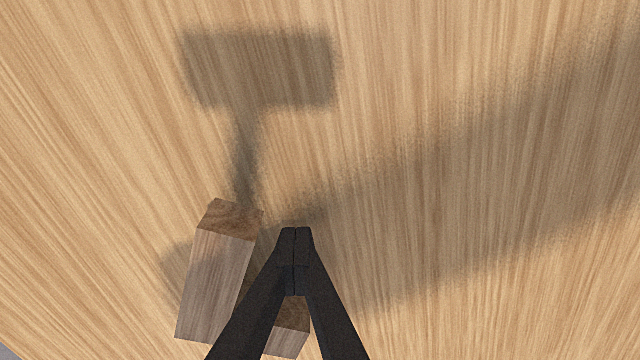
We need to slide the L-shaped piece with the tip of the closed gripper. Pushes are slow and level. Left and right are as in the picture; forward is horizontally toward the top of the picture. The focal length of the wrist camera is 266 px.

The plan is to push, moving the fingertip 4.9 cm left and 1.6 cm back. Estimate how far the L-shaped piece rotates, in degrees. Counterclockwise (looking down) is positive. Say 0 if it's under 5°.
38
